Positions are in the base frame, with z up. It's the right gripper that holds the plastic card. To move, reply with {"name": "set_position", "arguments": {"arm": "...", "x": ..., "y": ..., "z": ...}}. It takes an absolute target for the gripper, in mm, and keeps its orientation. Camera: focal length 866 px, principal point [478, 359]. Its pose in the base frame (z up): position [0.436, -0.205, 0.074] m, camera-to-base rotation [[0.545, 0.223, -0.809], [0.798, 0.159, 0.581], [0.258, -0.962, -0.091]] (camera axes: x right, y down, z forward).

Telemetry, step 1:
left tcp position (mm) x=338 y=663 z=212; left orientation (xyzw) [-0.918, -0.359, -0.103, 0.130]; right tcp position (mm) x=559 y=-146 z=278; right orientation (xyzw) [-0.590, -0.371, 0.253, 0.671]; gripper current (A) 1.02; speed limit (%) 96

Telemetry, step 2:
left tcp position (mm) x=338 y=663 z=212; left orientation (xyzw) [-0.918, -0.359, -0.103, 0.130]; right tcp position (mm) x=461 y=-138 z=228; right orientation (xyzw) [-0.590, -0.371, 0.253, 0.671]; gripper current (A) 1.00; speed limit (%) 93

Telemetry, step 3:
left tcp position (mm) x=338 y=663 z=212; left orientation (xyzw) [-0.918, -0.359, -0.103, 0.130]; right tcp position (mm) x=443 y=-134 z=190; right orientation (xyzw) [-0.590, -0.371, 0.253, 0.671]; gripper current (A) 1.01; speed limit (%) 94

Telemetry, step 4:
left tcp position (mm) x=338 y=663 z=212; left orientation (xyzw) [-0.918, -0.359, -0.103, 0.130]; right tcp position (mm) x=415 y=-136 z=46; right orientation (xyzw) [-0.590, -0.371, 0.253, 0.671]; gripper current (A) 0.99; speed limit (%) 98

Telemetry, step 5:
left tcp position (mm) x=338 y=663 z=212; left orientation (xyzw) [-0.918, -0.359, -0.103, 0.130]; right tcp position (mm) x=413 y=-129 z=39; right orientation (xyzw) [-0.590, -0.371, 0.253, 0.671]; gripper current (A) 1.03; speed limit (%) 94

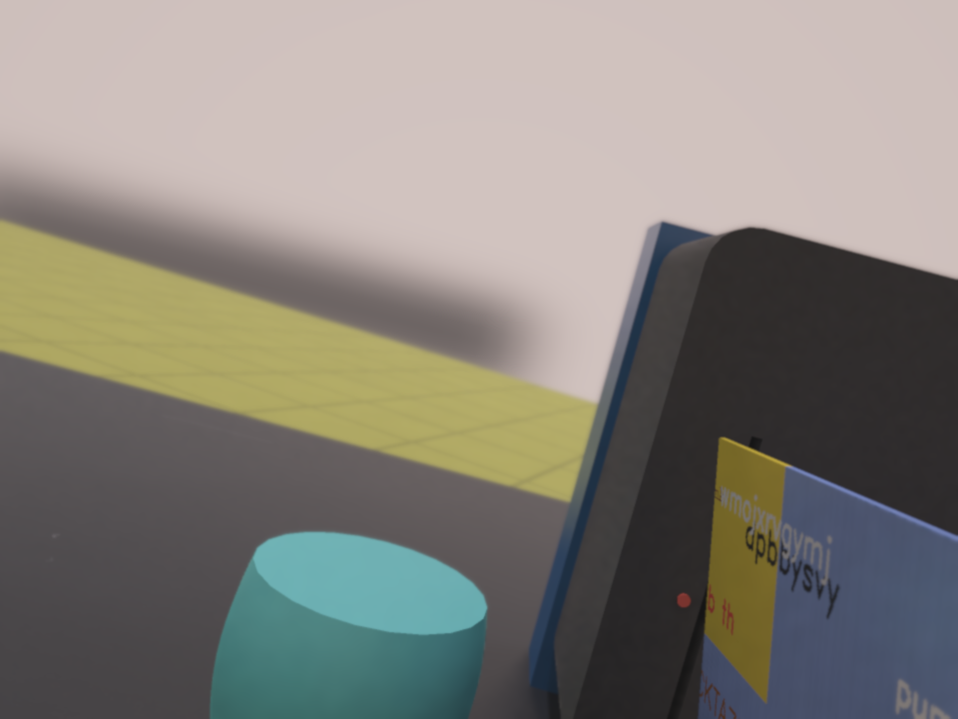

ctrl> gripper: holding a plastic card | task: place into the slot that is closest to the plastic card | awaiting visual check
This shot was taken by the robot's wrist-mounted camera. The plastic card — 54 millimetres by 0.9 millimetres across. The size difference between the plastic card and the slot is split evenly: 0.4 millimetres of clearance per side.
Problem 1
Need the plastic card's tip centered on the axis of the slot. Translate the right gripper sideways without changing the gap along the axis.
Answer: {"name": "set_position", "arguments": {"arm": "right", "x": 414, "y": -128, "z": 39}}

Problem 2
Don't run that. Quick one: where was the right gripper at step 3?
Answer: x=443 y=-134 z=190

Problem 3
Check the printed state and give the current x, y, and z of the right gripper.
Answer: x=413 y=-129 z=39

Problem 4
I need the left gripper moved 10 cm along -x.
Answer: {"name": "set_position", "arguments": {"arm": "left", "x": 238, "y": 663, "z": 212}}
